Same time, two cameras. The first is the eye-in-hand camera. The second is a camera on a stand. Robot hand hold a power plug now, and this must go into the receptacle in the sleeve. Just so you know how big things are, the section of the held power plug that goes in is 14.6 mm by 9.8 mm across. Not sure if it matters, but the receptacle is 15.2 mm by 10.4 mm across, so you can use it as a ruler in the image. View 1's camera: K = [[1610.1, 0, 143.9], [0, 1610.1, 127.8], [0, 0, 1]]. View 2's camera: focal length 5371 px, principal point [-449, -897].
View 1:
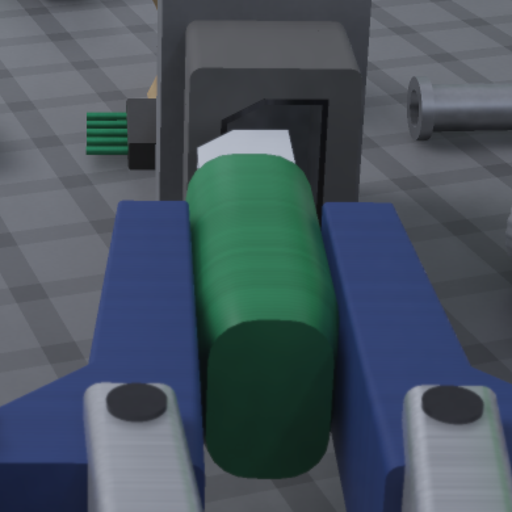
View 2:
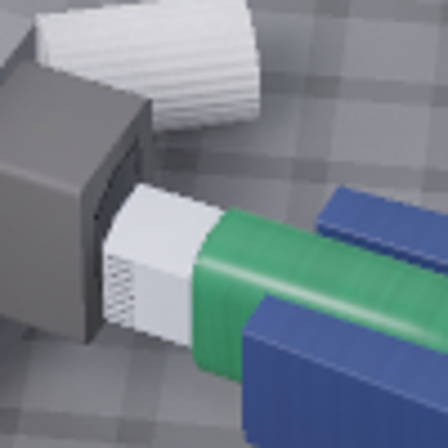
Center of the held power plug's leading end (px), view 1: [240, 189]
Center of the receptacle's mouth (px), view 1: [272, 167]
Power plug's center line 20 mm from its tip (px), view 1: [252, 273]
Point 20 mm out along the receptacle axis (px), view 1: [287, 248]
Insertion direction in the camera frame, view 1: [0.00, -0.38, 0.92]
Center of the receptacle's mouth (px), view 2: [118, 221]
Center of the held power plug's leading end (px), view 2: [121, 257]
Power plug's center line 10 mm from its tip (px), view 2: [200, 283]
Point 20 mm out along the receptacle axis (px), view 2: [277, 273]
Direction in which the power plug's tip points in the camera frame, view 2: [-0.85, -0.19, 0.48]
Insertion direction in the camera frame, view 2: [-0.85, -0.19, 0.48]
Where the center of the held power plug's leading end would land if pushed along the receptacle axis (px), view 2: [105, 252]
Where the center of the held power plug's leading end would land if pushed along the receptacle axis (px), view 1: [239, 181]

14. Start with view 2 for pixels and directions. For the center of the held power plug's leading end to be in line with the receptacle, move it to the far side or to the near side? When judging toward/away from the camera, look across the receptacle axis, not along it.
Far side

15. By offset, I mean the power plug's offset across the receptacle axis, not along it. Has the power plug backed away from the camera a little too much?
No

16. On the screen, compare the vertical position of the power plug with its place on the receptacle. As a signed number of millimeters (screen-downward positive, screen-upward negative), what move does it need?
-3.8 mm

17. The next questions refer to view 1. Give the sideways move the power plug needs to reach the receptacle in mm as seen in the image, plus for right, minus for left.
+3.9 mm

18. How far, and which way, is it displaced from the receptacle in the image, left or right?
3.9 mm left

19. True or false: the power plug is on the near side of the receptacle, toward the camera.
False

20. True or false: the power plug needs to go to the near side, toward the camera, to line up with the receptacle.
True
